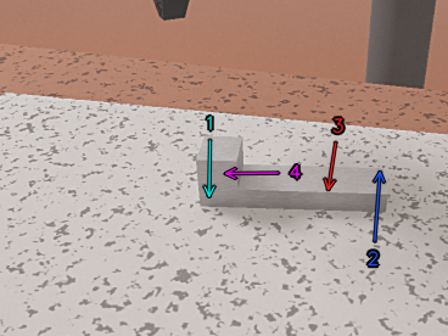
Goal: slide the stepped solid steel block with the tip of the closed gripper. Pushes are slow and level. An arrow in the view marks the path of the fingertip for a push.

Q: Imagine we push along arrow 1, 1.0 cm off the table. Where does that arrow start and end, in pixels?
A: From (210, 140) to (209, 196)

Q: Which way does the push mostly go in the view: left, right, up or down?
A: down

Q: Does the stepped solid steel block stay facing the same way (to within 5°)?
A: No.
